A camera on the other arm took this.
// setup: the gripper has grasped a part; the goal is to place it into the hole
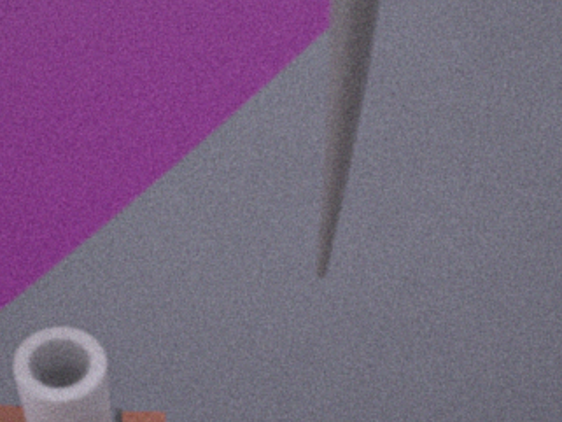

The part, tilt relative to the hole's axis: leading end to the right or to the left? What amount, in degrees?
left, 1 deg
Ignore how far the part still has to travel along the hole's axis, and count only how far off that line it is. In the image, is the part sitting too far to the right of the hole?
Yes
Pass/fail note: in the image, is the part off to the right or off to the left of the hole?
Off to the right
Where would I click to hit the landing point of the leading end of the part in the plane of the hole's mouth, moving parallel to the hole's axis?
[303, 346]
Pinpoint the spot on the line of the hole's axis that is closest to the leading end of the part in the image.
[48, 292]
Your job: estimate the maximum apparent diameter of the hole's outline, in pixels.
63 px
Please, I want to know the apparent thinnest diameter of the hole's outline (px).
50 px
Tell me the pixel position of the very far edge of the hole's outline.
[64, 338]
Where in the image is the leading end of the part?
[320, 274]
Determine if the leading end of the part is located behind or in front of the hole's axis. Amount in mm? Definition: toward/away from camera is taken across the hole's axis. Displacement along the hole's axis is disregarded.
behind, 3.7 mm
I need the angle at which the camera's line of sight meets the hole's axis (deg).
35 deg
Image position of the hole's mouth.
[59, 362]
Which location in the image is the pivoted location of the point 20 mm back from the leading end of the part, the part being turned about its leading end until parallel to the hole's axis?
[357, 97]
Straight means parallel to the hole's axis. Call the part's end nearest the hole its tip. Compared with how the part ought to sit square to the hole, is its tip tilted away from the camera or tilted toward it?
Toward it
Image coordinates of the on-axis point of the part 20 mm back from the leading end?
[348, 65]
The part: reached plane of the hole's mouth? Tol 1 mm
no
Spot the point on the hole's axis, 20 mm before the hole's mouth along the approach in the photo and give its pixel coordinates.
[39, 224]
